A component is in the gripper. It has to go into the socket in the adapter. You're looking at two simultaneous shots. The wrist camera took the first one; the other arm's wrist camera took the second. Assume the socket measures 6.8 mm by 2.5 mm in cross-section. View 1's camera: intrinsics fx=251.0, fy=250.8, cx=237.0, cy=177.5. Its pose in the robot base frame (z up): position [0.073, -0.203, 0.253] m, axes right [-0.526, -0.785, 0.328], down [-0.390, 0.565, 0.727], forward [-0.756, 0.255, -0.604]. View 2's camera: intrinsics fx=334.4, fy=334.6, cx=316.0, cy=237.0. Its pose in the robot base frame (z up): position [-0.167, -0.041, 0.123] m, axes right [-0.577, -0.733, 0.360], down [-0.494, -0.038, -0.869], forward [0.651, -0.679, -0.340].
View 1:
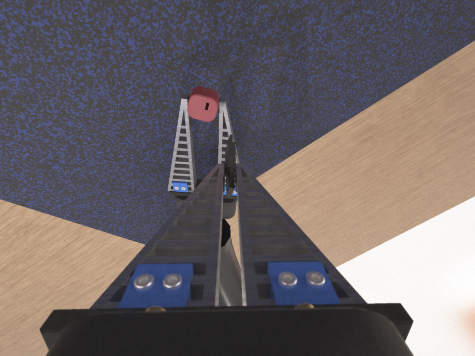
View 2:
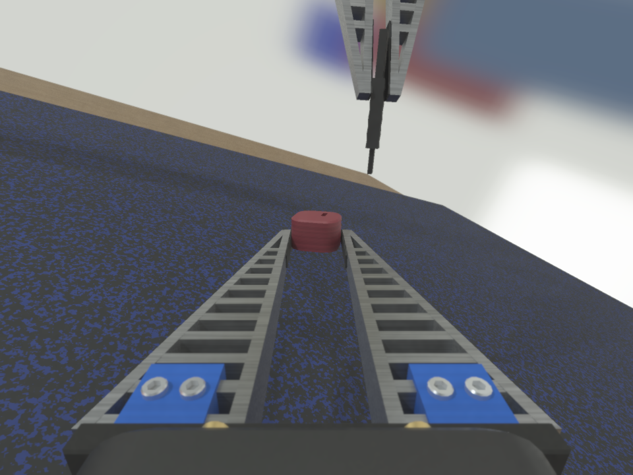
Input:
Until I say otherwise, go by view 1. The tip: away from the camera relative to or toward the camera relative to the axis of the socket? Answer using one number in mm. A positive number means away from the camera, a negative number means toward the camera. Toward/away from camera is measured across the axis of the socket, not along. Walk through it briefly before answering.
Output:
View 1: tip at (230, 137), socket at (207, 106)
View 2: tip at (369, 173), socket at (324, 214)
Let g be the gap along the axis, d the offset away from view 1's camera, and s the offset to the right in view 1
s ≈ 21.7 mm
In view 1 it looks 19.4 mm out along the axis: 0.49 g + 0.86 d - 0.09 s = 19.4
In view 2 it looks 19.8 mm out along the axis: 0.97 g - 0.23 d - 0.01 s = 19.8
Solving: g = 23.4 mm, d = 11.5 mm
So: +11.5
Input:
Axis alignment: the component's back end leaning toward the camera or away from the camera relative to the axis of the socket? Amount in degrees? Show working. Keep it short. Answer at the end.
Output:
If it were straight, the component would be seen about 36° from end-on
It's seen about 37° from end-on
Its back end leans 37 - 36 = 1° away from the camera, so its tip points toward the camera
So: Away, 1 deg
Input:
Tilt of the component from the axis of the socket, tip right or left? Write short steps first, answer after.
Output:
Tip at (230, 137)
50 mm back along its center line: (230, 182)
If it were straight, that would be at (227, 181)
The difference has a component of 2.8 px right
At about 1.5 px/mm, that's 2.8 / 1.5 = 1.9 mm
Its back end leans asin(1.9 / 50) = 2° that way, so its tip points left
So: Left
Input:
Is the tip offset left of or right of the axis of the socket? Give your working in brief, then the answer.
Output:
Tip at (230, 137), socket at (207, 106)
Gap along the axis ≈ 23.3 mm
Pushed straight in, it lands at (230, 121)
Its miss has a component of 25.5 px right
Scale that way ≈ 1.18 px/mm
Offset = 25.5 / 1.18 = 21.6 mm
So: Right
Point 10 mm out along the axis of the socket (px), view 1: (205, 112)
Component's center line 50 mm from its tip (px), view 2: (382, 54)
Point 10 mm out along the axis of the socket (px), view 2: (324, 195)
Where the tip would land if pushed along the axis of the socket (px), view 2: (366, 221)
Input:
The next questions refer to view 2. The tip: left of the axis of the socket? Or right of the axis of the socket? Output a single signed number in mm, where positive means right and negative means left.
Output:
+21.8
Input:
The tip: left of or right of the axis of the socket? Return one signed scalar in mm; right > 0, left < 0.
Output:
+21.8
